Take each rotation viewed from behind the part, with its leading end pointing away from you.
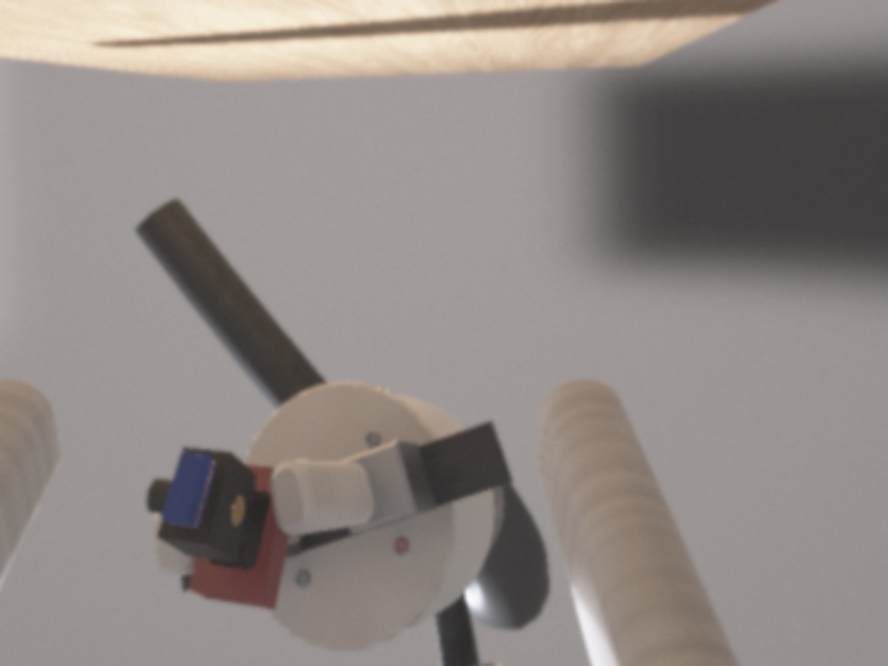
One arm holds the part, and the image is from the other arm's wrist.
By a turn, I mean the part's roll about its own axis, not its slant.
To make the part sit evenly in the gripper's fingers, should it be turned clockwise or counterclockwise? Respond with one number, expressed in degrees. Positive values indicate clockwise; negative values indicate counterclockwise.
20
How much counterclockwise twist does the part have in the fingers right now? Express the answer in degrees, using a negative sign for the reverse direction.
20
